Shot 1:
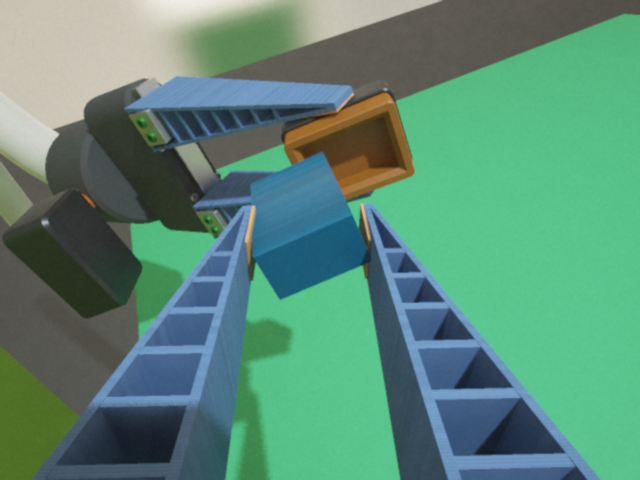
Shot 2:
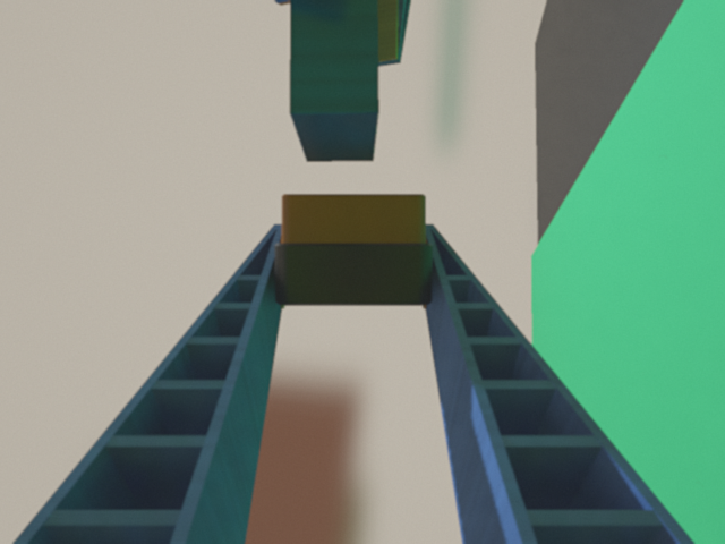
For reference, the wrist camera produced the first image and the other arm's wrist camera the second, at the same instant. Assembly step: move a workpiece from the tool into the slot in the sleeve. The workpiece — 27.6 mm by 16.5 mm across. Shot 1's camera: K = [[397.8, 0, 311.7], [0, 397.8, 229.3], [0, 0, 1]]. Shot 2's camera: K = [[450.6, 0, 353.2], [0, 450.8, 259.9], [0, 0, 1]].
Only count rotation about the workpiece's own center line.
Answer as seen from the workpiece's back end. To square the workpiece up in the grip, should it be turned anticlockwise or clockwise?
Clockwise
